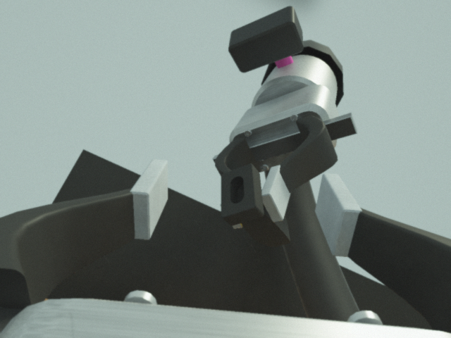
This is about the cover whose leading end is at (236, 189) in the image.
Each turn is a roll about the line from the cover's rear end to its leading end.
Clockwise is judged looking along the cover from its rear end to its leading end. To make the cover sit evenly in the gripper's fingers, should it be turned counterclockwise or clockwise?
Counterclockwise
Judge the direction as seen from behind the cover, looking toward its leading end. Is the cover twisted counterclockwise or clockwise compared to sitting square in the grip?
Clockwise
